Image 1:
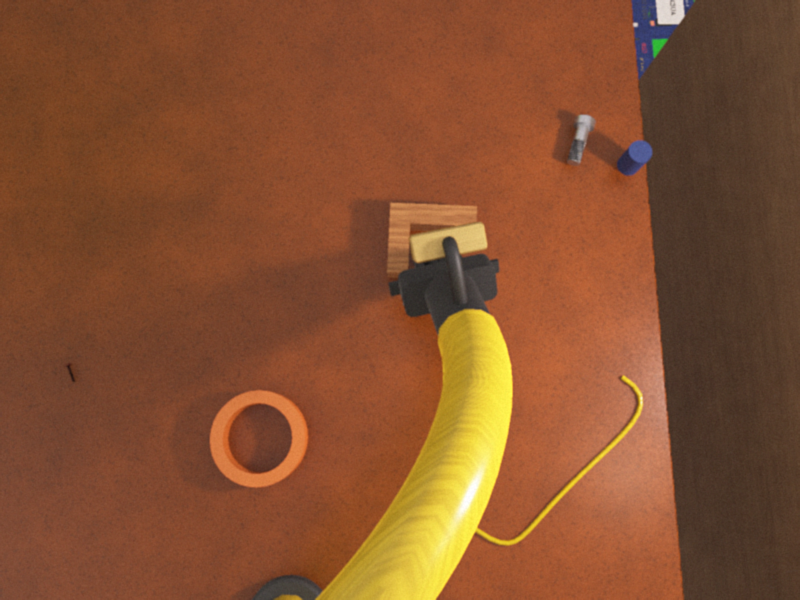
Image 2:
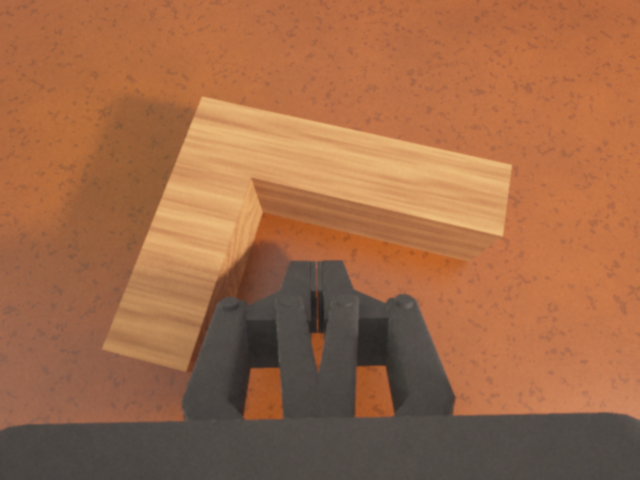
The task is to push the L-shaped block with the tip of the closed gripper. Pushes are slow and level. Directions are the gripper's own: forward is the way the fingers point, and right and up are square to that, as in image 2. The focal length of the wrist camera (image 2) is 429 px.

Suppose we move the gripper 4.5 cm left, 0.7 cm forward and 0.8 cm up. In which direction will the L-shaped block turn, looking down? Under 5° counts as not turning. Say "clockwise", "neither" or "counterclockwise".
clockwise

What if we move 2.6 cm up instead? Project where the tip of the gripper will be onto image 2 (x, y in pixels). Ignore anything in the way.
(315, 203)

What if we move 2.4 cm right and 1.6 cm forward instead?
(383, 257)

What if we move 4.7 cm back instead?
(318, 388)
